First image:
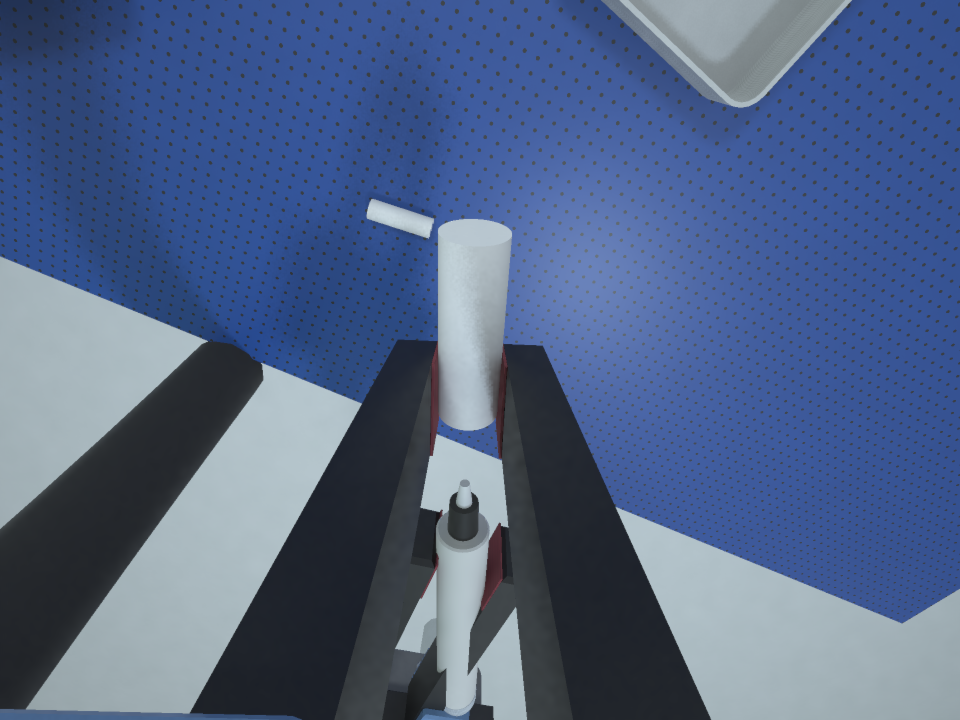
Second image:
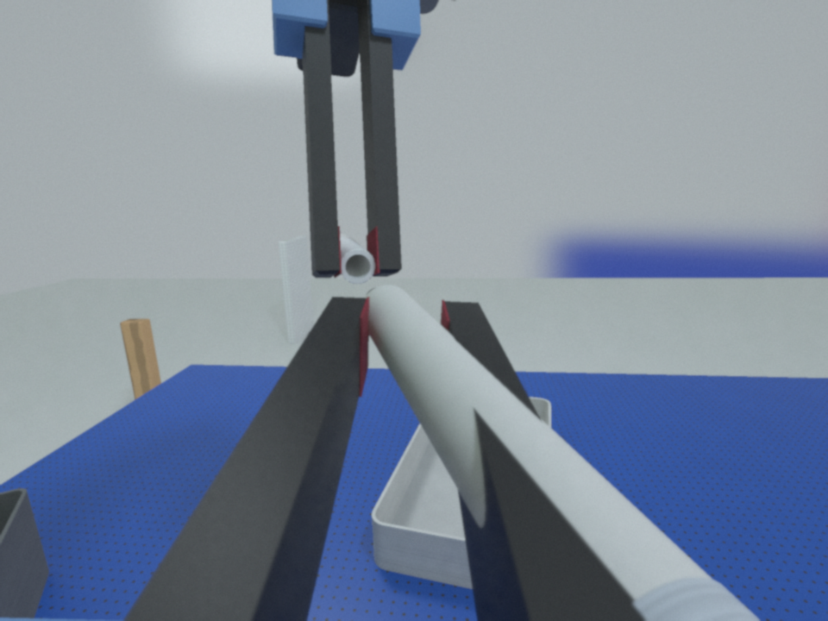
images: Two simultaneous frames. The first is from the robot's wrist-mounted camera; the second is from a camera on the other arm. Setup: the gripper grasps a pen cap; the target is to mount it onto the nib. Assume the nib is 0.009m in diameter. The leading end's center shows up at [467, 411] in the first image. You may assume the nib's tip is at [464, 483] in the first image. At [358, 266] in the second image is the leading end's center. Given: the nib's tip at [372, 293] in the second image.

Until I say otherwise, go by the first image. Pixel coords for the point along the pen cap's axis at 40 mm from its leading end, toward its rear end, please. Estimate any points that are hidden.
[474, 248]

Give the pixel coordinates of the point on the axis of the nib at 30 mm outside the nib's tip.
[468, 395]

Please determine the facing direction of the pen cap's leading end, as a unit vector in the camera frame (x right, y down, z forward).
[-0.05, 0.82, 0.57]

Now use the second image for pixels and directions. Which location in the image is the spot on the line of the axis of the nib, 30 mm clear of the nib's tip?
[357, 274]

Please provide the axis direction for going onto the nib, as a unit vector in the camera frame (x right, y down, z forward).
[0.29, 0.29, -0.91]

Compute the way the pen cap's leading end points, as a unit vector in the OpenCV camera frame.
[0.29, 0.29, -0.91]

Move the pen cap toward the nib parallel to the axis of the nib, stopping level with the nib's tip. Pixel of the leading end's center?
[372, 284]

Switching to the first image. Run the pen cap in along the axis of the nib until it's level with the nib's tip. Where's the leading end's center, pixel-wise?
[464, 492]

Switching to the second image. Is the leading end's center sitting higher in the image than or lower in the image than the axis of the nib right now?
higher

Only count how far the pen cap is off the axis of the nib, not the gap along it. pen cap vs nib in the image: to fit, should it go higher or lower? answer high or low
low

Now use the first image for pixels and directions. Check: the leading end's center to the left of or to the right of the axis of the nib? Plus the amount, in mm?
0.0 mm
